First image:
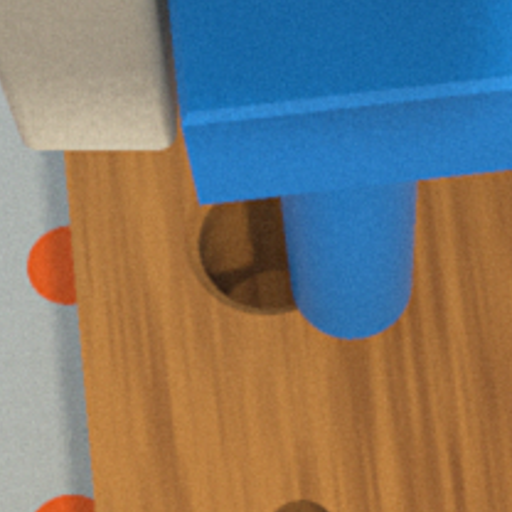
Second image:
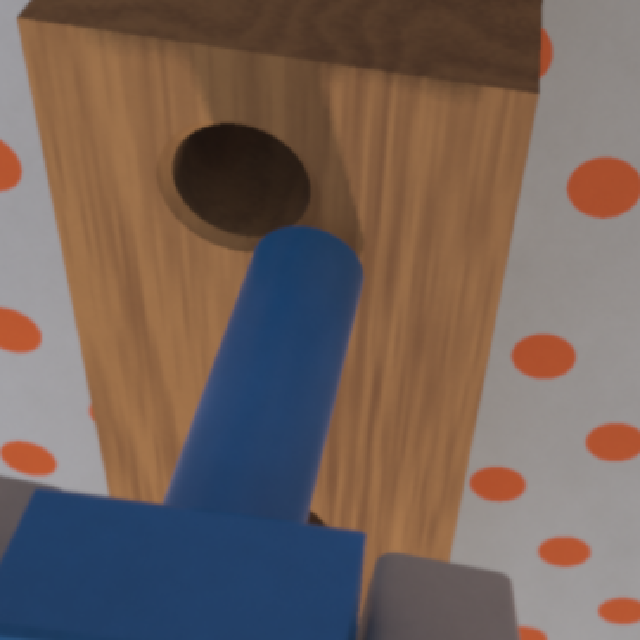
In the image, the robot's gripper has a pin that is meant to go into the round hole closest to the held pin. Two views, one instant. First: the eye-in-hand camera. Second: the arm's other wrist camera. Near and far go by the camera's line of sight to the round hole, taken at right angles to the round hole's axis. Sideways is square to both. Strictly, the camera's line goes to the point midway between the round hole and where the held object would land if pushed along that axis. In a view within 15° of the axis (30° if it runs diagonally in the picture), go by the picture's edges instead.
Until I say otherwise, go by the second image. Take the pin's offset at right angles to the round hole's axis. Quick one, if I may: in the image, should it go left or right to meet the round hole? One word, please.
left
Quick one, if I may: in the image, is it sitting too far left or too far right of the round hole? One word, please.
right
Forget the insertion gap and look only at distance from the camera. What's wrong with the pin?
Too far from the camera.
